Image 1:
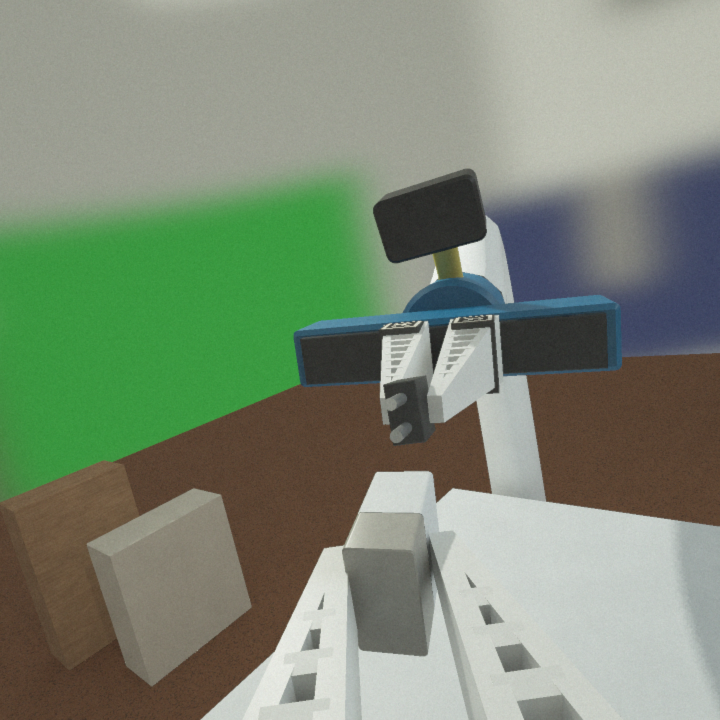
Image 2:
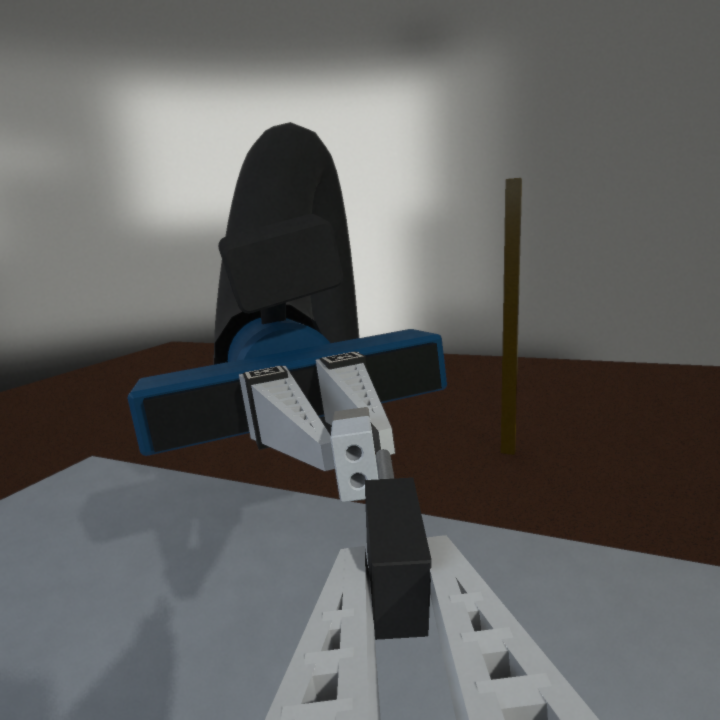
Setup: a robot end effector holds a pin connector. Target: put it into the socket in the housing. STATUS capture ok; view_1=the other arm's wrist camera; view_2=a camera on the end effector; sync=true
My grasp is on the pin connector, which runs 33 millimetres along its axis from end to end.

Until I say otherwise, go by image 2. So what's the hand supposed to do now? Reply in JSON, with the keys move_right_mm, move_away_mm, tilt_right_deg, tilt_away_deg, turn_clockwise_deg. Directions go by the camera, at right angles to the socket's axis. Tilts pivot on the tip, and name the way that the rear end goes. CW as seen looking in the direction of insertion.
{"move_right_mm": -6.4, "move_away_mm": 9.6, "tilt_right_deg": 0, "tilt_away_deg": -15, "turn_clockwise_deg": -6}
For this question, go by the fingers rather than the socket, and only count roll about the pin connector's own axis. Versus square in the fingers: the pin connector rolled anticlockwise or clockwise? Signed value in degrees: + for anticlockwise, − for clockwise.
-6
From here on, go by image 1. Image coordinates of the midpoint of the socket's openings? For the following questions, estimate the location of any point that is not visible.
[409, 514]
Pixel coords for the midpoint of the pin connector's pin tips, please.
[393, 420]
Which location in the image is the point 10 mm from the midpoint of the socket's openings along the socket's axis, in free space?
[416, 488]
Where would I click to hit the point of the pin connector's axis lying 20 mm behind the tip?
[408, 410]
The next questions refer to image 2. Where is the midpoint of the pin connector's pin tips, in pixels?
[383, 470]
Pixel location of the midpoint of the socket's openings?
[355, 467]
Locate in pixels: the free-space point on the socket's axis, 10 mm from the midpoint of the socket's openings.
[356, 483]
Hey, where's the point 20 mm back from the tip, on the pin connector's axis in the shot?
[392, 539]
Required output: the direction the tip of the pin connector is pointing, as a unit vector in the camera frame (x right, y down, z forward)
[-0.05, -0.42, 0.90]
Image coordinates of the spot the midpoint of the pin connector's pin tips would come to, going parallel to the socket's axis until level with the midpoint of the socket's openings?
[376, 431]
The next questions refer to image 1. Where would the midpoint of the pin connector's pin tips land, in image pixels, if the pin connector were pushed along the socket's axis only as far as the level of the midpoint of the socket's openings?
[369, 472]
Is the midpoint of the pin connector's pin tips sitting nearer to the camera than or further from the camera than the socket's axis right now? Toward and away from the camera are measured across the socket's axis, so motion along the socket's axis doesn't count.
Nearer
